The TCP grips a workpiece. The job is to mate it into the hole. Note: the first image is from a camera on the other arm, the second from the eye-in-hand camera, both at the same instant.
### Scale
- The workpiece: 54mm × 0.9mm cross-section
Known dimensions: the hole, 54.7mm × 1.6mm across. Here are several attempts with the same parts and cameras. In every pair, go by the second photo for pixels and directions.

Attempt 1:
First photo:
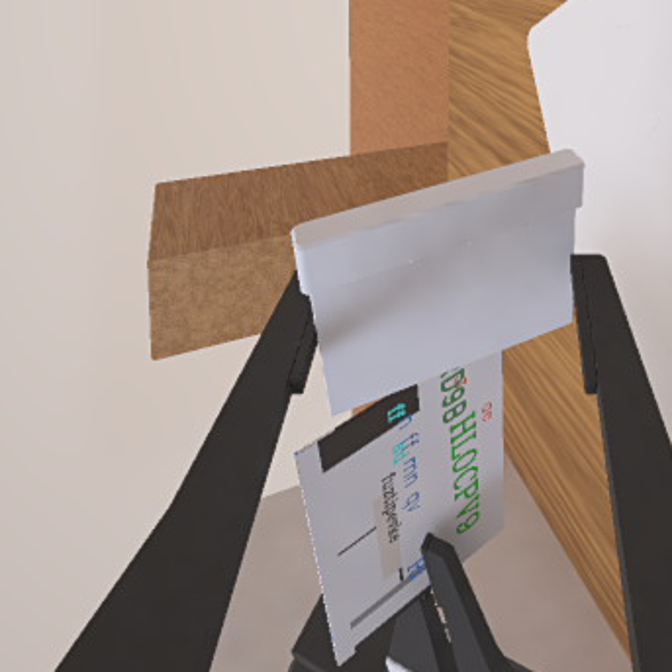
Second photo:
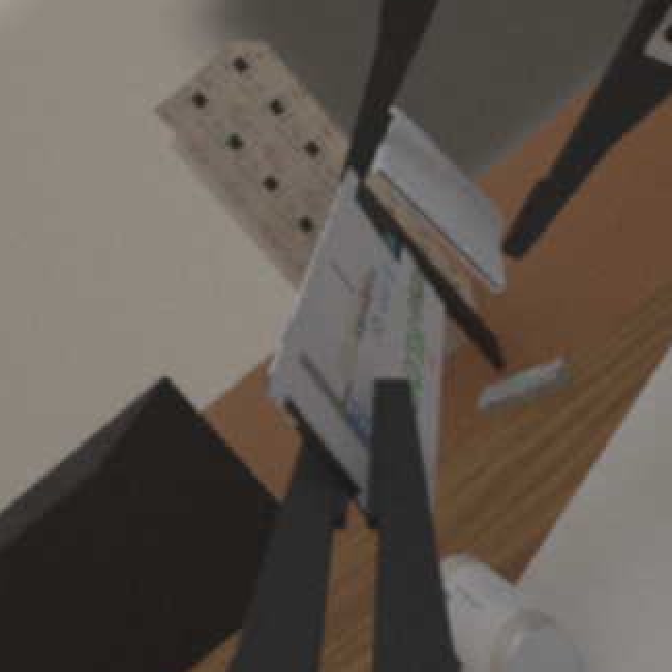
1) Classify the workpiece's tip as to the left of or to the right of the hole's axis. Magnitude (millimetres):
Left, 12.5 mm
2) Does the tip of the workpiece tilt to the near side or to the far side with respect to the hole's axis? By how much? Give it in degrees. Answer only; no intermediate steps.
Near side, 1°
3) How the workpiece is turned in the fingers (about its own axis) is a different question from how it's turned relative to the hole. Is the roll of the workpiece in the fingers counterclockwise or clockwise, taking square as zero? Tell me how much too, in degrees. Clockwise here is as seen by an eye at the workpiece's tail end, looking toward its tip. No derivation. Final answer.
Counterclockwise, 30°
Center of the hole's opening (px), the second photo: [439, 231]

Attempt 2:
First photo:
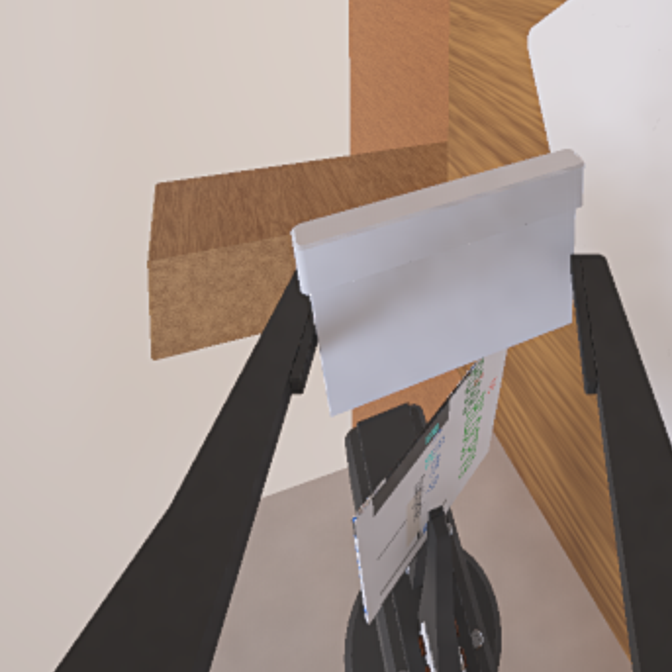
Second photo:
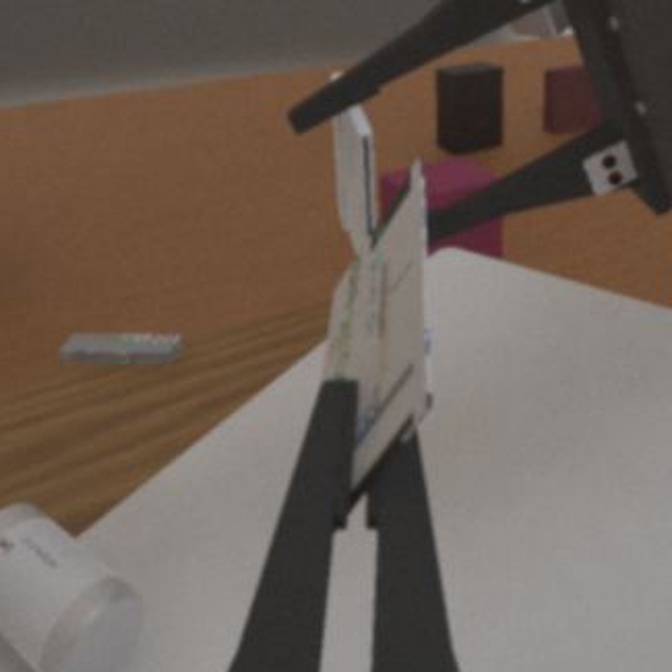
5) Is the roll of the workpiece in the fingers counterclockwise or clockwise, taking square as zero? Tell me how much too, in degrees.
Clockwise, 30°
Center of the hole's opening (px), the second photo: [369, 214]

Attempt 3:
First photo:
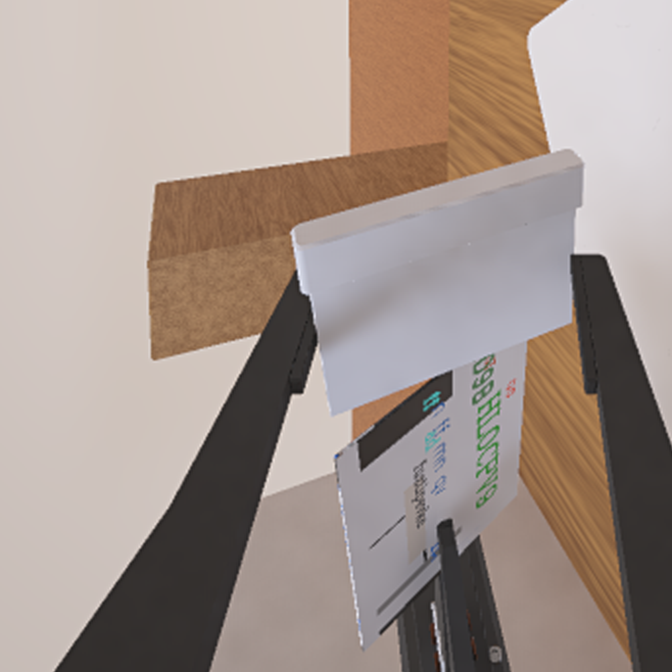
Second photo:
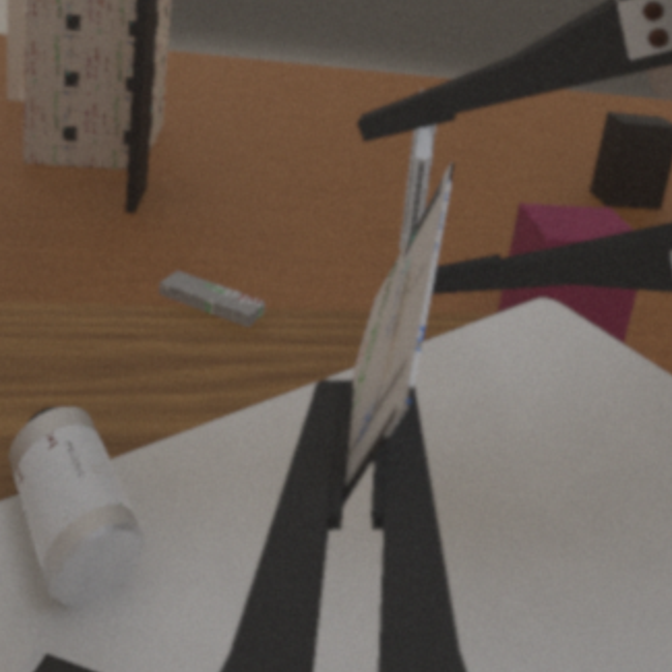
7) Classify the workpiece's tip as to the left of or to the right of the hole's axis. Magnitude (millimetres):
Right, 0.2 mm
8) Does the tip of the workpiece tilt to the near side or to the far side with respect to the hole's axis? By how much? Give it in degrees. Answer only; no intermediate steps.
Far side, 1°
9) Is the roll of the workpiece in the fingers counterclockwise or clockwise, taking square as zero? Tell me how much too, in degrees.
Clockwise, 26°
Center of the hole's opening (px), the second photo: [411, 241]

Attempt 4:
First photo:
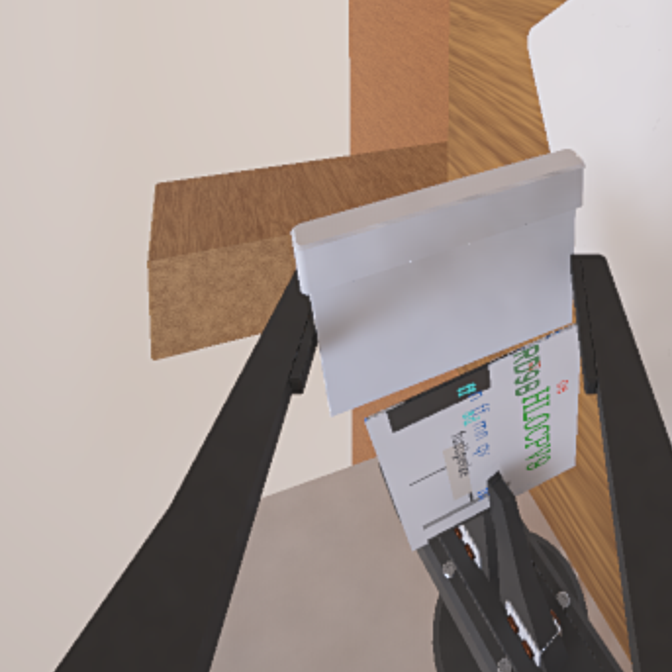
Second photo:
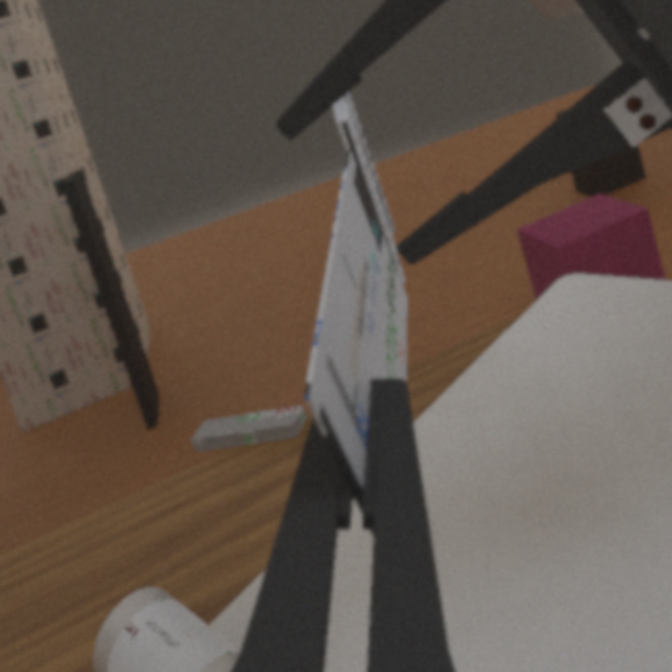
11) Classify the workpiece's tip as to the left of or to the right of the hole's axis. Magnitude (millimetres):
Right, 0.3 mm
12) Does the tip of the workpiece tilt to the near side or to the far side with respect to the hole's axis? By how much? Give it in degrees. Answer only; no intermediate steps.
Near side, 7°
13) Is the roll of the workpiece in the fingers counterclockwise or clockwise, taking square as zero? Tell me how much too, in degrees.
Counterclockwise, 16°
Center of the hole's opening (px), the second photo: [372, 204]

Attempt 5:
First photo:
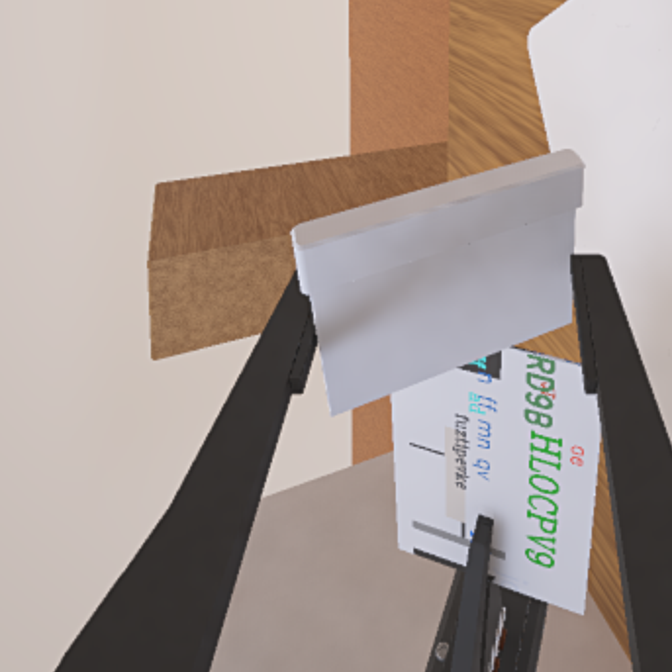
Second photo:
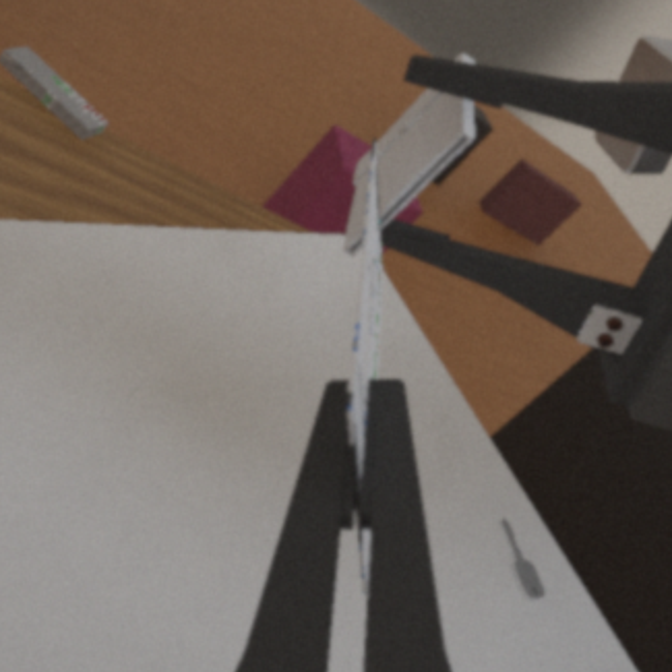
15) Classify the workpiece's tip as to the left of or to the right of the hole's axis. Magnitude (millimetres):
Left, 6.9 mm
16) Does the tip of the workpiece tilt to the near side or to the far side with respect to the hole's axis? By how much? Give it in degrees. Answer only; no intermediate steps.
Far side, 1°
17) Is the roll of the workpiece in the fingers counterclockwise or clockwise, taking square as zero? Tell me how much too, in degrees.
0°
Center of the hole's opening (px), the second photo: [404, 197]

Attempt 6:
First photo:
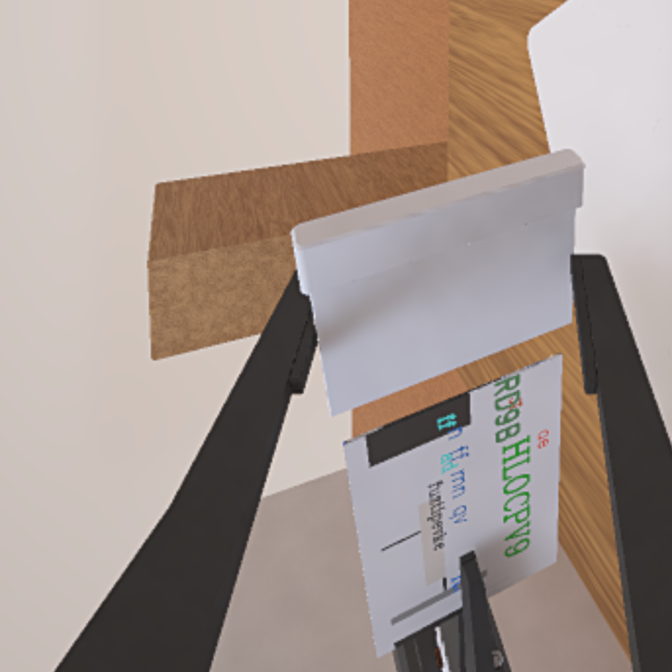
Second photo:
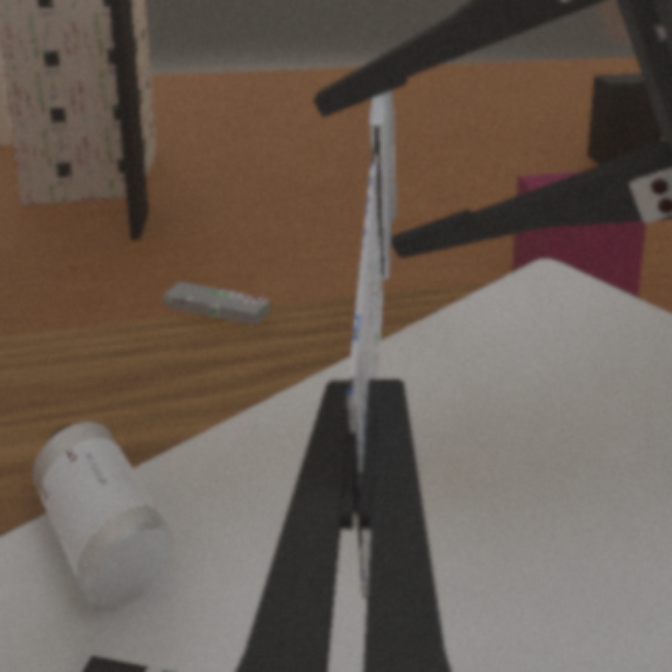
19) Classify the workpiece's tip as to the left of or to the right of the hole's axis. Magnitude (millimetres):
0.0 mm
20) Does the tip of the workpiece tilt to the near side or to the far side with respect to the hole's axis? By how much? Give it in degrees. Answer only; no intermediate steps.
0°
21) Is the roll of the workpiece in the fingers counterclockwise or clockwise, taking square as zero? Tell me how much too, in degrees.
0°
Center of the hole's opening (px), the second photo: [379, 205]
